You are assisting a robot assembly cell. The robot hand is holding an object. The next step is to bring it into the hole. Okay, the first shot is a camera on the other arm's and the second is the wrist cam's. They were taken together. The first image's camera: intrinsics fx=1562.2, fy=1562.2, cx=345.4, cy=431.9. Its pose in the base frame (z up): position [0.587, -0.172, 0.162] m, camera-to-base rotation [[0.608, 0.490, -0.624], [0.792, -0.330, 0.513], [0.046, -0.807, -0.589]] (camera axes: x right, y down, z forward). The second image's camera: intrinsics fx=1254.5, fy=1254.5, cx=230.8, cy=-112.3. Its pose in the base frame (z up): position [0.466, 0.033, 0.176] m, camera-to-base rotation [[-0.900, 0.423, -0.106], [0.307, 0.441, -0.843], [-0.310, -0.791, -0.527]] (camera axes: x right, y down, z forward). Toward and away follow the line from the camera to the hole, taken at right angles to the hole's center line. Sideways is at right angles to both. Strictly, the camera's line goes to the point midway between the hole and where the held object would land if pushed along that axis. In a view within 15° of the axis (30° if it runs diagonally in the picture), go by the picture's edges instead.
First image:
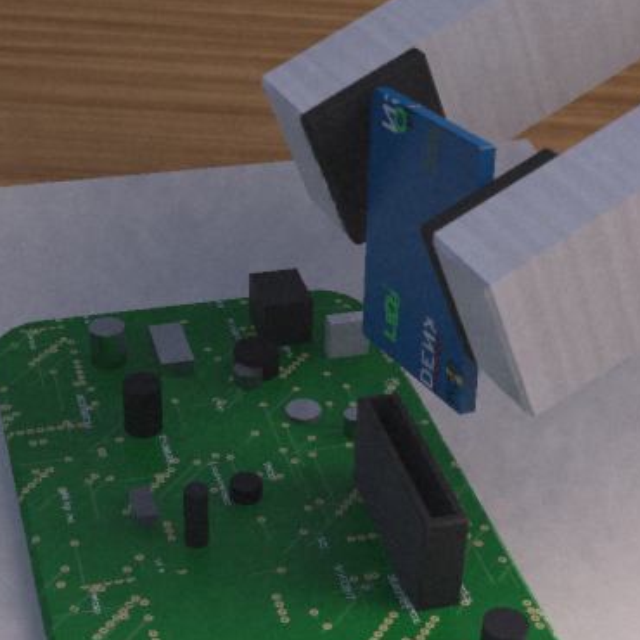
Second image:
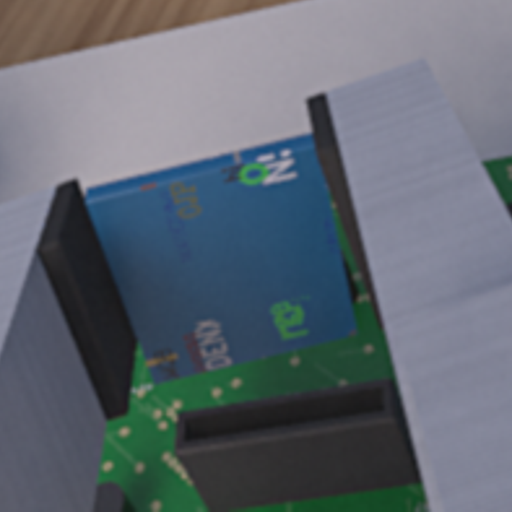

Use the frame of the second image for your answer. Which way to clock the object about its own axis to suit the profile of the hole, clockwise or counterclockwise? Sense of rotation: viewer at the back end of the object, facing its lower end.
clockwise

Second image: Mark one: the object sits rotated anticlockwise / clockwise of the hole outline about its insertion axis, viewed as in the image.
anticlockwise

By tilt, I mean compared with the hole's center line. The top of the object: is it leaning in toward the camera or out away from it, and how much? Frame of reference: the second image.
In toward the camera, 4 degrees

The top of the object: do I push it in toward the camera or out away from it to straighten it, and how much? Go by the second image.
Out away from the camera, 4 degrees

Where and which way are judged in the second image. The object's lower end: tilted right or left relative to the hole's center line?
left

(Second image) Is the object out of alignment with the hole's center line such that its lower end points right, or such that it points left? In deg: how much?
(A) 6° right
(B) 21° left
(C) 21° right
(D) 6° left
D
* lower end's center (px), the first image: (415, 372)
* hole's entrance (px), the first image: (411, 454)
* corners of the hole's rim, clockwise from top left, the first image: (369, 400), (392, 397), (456, 514), (431, 518)
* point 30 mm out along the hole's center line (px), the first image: (429, 245)
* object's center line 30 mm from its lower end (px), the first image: (430, 132)
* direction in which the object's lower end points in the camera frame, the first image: [-0.03, 0.88, 0.48]
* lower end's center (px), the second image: (255, 352)
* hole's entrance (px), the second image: (282, 414)
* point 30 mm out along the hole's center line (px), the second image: (201, 256)
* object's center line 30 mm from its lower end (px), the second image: (204, 179)
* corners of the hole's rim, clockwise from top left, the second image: (184, 418), (382, 386), (384, 410), (183, 442)
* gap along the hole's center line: 12.2 mm
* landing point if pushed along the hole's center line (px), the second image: (285, 413)
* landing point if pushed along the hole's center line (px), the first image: (408, 452)

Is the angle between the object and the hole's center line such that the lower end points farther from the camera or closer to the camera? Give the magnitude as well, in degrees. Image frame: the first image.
closer, 8°

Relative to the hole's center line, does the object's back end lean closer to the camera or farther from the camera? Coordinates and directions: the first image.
farther
